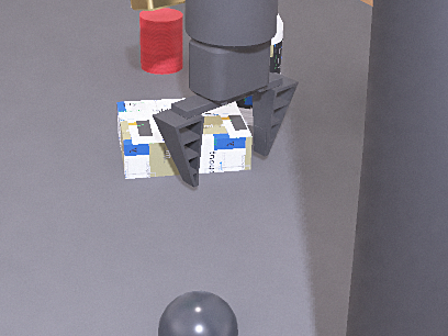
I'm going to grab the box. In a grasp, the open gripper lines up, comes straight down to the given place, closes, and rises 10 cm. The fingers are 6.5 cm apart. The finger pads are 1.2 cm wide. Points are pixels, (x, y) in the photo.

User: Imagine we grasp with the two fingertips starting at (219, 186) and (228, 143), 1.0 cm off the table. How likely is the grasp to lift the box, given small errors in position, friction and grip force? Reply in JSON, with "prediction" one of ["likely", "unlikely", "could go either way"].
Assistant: {"prediction": "unlikely"}
